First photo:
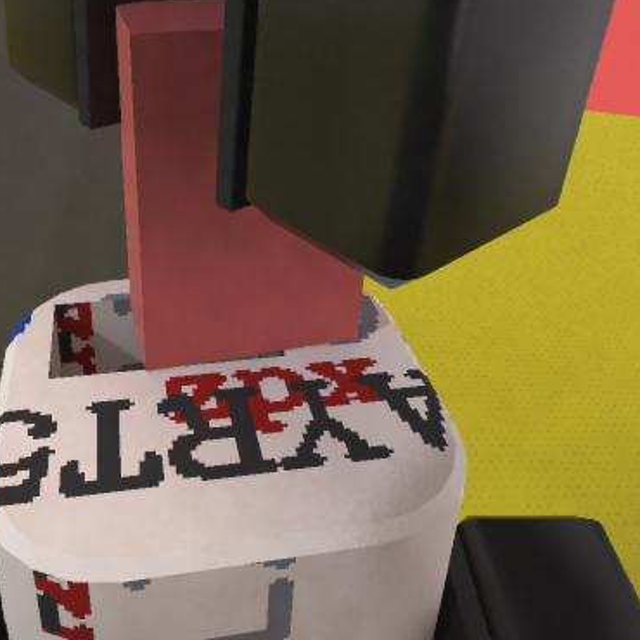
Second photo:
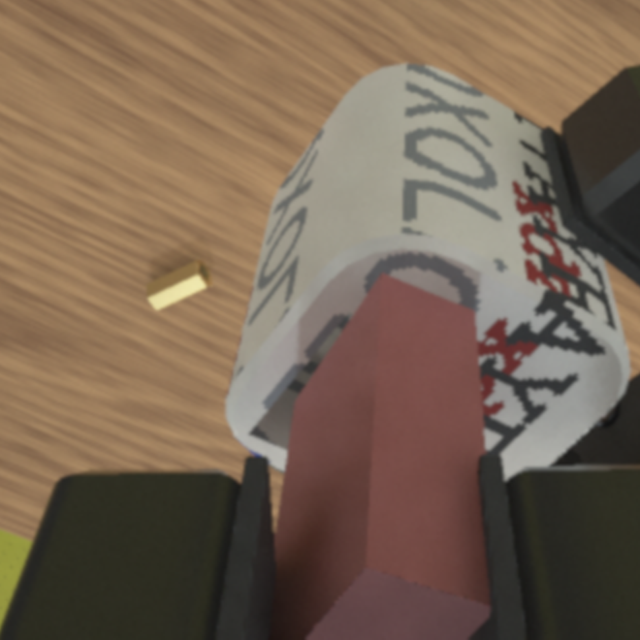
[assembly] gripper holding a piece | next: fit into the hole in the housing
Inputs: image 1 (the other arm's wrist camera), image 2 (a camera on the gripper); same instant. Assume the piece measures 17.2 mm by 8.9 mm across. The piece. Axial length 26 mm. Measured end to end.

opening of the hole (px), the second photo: [343, 397]
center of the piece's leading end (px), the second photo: [382, 357]
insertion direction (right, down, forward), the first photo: [-0.03, 0.89, 0.45]
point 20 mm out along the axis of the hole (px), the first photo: [157, 97]
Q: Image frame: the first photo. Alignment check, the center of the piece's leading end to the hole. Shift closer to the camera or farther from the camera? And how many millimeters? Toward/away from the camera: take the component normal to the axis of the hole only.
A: closer, 0.6 mm
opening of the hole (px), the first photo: [165, 329]
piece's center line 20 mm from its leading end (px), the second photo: [371, 572]
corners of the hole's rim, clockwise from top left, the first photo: [54, 304], [262, 287], [286, 355], [48, 379]
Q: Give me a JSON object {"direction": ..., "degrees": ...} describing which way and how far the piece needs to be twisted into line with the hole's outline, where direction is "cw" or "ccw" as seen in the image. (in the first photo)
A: {"direction": "cw", "degrees": 5}
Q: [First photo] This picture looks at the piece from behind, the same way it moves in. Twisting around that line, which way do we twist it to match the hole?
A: Clockwise.
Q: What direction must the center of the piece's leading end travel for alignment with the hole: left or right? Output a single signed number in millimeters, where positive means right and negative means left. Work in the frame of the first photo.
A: -6.3
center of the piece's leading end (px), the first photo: [241, 322]
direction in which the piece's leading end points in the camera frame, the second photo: [-0.01, -0.51, 0.86]
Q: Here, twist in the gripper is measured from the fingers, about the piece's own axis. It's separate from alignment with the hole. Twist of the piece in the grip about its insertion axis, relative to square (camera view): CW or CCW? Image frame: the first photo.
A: CW
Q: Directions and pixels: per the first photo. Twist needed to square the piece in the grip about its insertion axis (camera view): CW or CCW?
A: CCW
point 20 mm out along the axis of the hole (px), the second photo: [323, 614]
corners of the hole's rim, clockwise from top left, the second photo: [348, 312], [444, 358], [338, 471], [247, 434]
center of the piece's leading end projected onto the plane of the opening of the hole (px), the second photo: [382, 356]
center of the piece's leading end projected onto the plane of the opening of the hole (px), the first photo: [241, 323]
